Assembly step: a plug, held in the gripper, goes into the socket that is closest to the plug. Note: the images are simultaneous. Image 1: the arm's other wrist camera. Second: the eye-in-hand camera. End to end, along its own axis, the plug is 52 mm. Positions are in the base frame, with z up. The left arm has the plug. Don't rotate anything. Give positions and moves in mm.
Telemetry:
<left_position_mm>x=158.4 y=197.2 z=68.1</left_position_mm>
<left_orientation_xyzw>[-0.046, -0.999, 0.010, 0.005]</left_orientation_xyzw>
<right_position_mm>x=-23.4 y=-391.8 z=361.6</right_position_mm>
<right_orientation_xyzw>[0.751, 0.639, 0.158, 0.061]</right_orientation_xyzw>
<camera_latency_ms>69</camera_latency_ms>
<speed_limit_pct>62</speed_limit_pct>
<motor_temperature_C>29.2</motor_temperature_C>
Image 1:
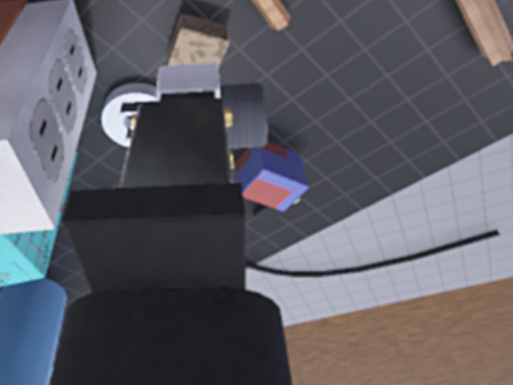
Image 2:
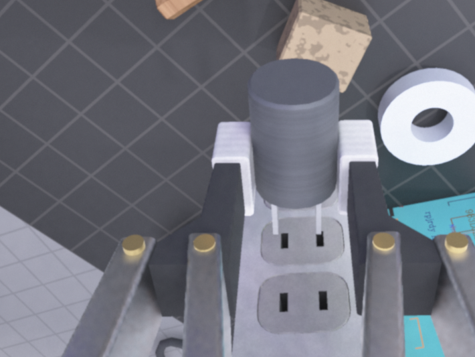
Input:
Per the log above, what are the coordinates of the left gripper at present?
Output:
x=158.4 y=197.2 z=68.1
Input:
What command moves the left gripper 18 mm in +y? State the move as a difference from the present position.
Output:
x=0.0 y=18.0 z=0.0
